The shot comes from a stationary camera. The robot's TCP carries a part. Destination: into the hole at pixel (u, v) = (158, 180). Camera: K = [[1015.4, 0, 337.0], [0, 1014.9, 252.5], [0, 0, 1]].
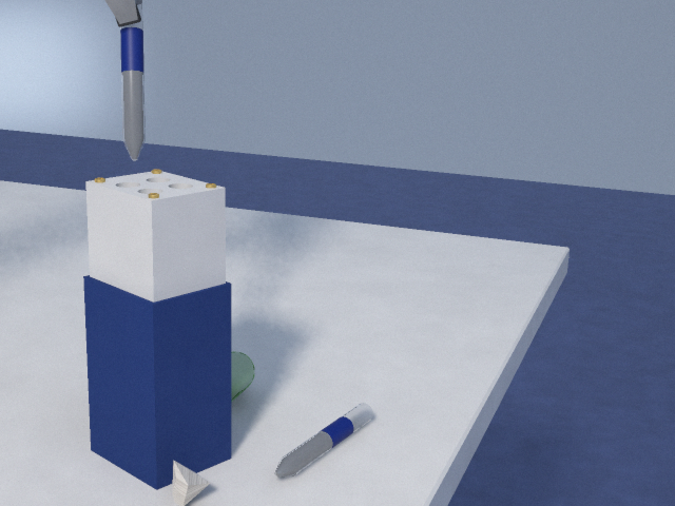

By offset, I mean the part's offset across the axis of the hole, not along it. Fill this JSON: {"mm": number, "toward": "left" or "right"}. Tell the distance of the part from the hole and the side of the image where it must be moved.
{"mm": 12.8, "toward": "right"}
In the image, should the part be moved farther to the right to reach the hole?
Yes
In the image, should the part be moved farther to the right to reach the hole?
Yes
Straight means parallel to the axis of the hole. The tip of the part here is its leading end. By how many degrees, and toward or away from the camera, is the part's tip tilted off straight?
22 degrees, toward the camera.
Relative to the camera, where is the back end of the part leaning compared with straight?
Away from the camera
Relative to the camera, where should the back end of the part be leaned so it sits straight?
Toward the camera
